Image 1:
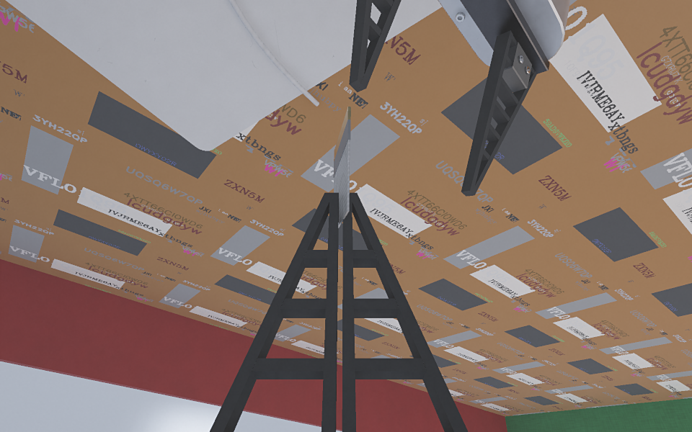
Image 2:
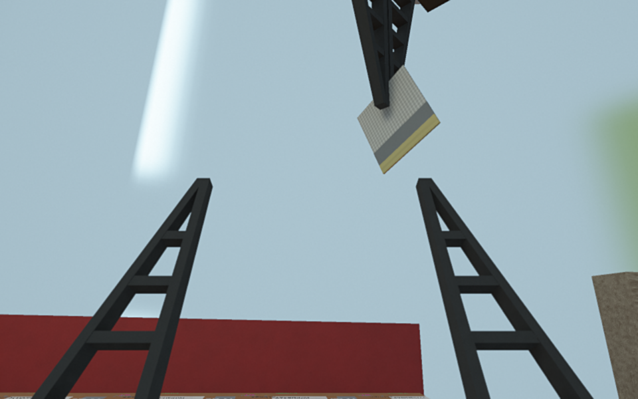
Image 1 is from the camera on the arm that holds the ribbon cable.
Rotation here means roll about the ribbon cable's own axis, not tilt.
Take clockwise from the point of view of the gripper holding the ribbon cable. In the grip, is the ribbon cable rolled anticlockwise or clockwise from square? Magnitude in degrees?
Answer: 9 degrees clockwise
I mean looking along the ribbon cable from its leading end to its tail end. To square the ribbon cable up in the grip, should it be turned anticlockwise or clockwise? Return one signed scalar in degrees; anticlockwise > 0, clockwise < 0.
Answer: -9
